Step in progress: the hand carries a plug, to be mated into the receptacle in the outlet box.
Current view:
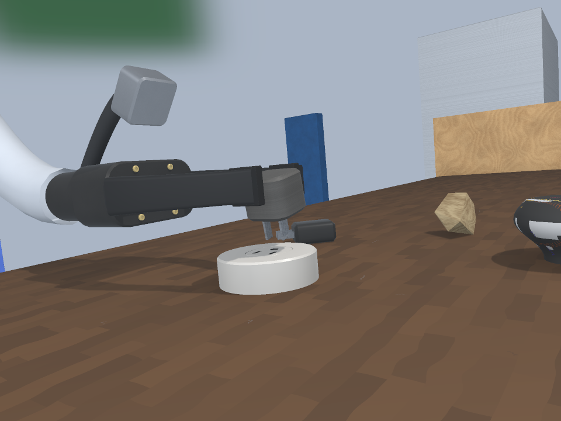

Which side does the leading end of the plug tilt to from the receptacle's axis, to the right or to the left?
right
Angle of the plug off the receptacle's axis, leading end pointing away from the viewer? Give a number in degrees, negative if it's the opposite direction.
+8
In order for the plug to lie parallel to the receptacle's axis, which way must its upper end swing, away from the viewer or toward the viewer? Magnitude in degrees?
8° away
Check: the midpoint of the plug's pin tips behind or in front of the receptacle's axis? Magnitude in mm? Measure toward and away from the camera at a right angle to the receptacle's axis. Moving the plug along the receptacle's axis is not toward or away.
Unclear from this view: somewhere between 3.0 mm in front and 12.0 mm behind. A closer look or another angle would help.
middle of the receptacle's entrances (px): [269, 251]
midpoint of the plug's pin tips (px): [281, 236]
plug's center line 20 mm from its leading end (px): [276, 207]
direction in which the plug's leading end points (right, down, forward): [0.17, 0.96, 0.24]
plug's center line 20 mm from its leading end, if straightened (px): [278, 206]
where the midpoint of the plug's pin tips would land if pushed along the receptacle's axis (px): [282, 249]
